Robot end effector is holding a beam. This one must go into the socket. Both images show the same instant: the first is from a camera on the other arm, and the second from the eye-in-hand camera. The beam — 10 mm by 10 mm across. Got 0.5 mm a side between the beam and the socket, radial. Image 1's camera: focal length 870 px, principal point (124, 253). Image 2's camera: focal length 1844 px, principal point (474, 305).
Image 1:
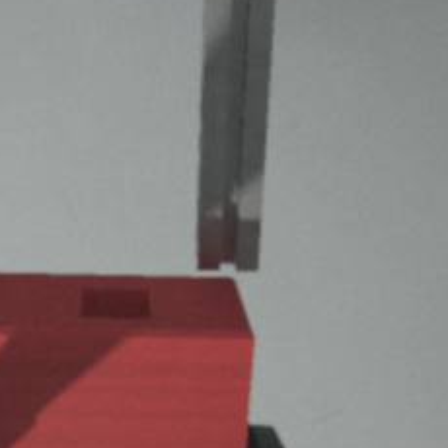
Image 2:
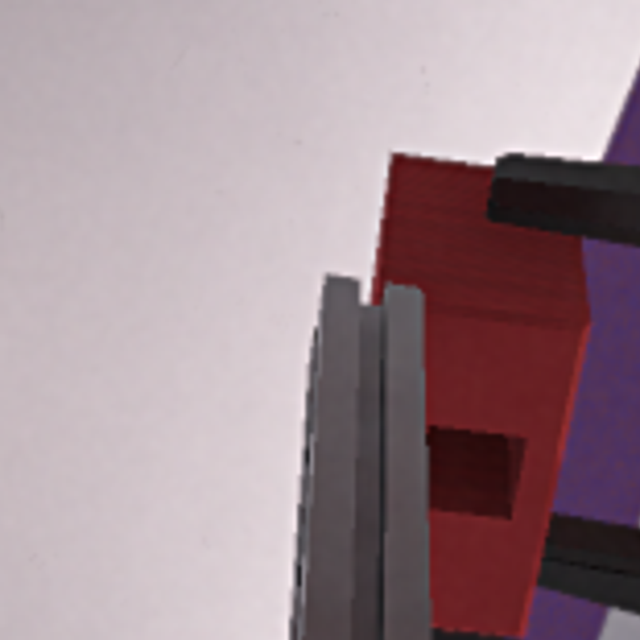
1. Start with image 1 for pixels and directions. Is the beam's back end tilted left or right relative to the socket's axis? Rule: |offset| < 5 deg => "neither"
neither

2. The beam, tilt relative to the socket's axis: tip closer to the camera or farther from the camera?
farther

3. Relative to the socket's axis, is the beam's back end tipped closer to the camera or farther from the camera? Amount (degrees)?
closer, 2 deg

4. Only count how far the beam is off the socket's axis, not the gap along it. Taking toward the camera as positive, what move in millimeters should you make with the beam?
15.3 mm

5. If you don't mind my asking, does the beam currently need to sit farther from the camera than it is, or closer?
closer

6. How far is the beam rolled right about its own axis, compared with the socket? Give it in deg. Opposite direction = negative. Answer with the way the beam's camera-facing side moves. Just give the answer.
-3
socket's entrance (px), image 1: (116, 303)
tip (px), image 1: (225, 259)
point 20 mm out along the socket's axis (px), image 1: (119, 178)
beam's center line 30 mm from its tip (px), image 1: (234, 82)
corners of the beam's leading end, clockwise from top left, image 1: (195, 247), (253, 248), (258, 271), (197, 270)
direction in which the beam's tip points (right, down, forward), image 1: [0.00, 0.92, 0.39]
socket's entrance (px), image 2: (470, 473)
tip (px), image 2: (365, 322)
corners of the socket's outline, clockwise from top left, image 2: (427, 424), (528, 437), (511, 519), (413, 507)
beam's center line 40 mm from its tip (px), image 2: (358, 566)
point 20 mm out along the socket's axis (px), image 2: (470, 585)
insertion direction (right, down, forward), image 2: [-0.01, -0.48, 0.88]
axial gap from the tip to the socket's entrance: 2.4 mm
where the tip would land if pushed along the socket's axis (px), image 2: (366, 310)
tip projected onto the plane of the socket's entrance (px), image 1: (225, 272)
